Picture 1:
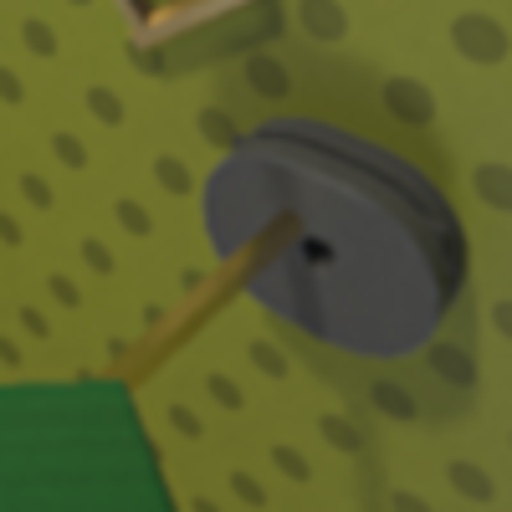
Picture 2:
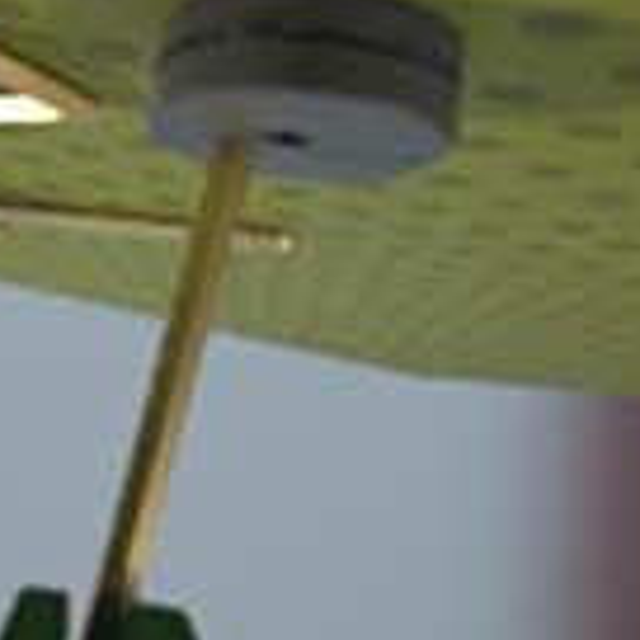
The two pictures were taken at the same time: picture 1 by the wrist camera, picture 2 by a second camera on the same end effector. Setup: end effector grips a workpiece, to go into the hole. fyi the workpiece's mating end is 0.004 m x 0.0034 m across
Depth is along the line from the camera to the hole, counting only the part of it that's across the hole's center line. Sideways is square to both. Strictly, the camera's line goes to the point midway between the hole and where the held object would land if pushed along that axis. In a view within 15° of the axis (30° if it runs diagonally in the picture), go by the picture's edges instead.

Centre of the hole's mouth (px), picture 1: (317, 254)
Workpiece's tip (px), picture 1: (291, 222)
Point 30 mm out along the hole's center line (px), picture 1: (167, 435)
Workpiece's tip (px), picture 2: (236, 144)
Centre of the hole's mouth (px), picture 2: (283, 139)
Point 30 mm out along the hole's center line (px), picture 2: (236, 510)
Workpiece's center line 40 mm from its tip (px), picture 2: (107, 621)
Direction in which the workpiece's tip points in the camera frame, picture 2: [0.28, -0.94, 0.19]
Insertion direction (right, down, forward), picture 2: [0.15, -0.97, 0.20]
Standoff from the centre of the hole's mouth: 0 mm
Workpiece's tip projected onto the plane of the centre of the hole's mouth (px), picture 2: (236, 140)
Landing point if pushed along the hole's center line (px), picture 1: (293, 220)
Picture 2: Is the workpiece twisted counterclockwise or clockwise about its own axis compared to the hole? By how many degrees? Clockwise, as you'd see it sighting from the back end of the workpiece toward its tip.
Hard to tell from this view: probably between 18.0 degrees clockwise and 19.0 degrees counterclockwise. A closer look or another angle would help.
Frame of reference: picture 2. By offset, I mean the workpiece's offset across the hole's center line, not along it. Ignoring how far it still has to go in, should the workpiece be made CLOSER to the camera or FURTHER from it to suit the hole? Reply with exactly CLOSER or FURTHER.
CLOSER
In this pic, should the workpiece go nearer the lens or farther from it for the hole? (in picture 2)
Nearer
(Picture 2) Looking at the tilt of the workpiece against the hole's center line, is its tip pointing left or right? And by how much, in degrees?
Right, 7.2 degrees
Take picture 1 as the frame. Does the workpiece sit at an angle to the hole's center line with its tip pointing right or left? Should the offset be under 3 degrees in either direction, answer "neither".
Right
